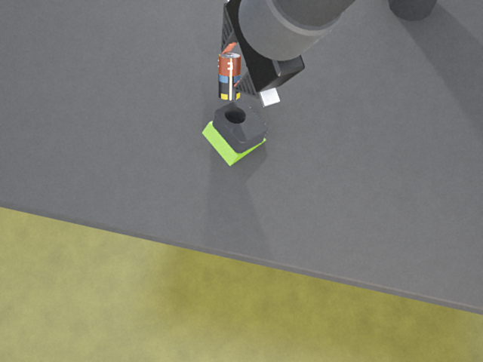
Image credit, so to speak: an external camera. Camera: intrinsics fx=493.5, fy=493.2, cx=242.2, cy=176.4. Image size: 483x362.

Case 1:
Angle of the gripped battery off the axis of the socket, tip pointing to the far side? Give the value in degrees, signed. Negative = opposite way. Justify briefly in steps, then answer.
If it were straight, the gripped battery would be seen about 43° from end-on
It's seen about 71° from end-on
Its rear end leans 71 - 43 = 28° to the far side, so its tip points to the near side
So: -28
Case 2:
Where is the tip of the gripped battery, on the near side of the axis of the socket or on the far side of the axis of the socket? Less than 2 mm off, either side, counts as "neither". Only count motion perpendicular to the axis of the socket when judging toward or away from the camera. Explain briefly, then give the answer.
Tip at (229, 96), socket at (235, 115)
Gap along the axis ≈ 12.8 mm
Pushed straight in, it lands at (227, 103)
Its miss has a component of 8.7 px to the far side
Scale that way ≈ 0.62 px/mm
Offset = 8.7 / 0.62 = 14.0 mm
So: far side
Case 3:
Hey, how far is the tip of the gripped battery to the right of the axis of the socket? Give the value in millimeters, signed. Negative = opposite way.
-13.8
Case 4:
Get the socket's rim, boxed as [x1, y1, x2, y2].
[224, 106, 246, 123]
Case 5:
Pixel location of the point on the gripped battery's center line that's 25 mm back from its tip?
(229, 76)
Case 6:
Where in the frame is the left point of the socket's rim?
(224, 111)
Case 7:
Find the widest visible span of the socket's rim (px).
22 px
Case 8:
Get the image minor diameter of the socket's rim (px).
17 px
